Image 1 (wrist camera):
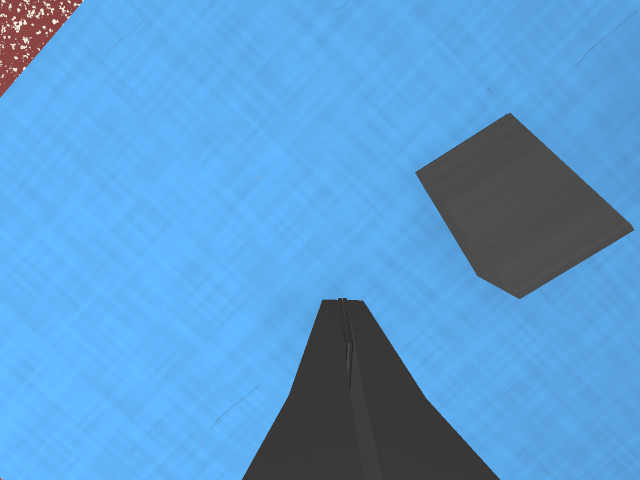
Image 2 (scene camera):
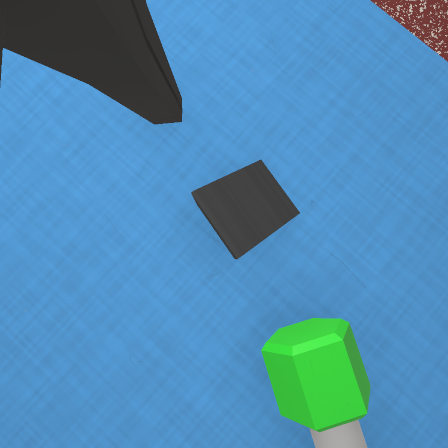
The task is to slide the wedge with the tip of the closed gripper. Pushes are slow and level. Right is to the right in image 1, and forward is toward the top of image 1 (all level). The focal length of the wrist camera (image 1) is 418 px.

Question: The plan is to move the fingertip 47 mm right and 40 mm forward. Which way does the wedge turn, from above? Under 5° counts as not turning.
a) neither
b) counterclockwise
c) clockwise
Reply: c

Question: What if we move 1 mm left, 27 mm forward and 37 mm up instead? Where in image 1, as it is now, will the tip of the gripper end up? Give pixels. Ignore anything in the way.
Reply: (346, 264)

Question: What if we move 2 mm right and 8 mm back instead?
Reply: (346, 339)
